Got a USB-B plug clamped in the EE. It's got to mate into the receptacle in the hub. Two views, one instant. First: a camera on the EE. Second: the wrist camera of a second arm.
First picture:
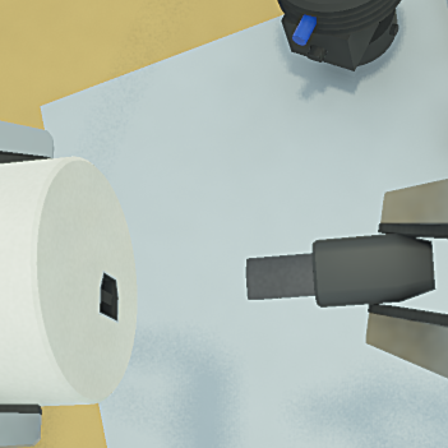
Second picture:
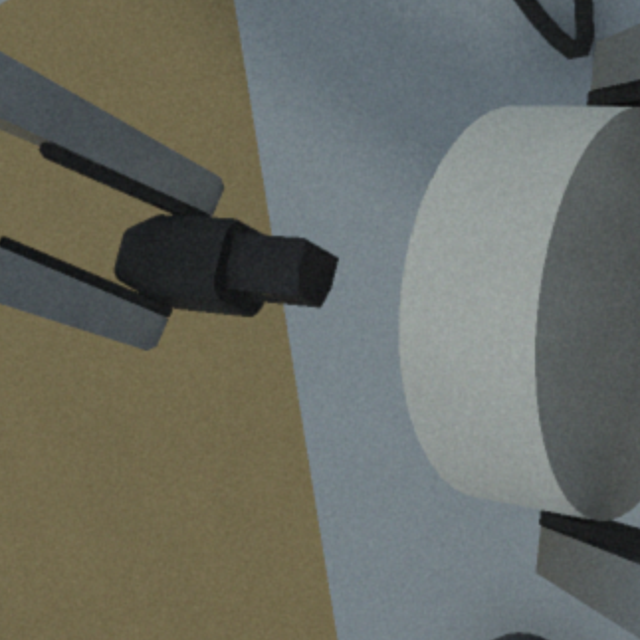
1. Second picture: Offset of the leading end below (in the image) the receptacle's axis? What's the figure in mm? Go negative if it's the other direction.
-0.2
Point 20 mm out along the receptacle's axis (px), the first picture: (210, 289)
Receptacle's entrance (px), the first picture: (109, 296)
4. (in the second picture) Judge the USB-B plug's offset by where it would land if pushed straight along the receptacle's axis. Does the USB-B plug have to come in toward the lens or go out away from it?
out
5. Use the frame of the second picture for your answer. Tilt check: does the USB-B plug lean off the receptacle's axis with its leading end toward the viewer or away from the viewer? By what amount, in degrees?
0°
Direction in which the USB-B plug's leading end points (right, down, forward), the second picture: [0.83, 0.11, -0.55]
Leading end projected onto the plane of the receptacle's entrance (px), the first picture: (98, 290)
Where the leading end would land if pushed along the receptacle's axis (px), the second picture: (513, 292)
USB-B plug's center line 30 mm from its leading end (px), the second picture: (148, 260)
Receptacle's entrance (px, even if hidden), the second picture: (533, 296)
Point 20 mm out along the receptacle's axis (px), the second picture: (395, 283)
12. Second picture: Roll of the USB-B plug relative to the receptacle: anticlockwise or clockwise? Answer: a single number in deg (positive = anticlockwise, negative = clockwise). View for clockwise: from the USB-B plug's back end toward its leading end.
13
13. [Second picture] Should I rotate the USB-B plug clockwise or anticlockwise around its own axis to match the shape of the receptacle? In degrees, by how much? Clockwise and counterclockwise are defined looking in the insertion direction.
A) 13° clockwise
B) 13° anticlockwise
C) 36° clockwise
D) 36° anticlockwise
A
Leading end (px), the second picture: (316, 274)
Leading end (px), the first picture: (250, 279)
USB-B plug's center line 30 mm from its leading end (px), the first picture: (422, 266)
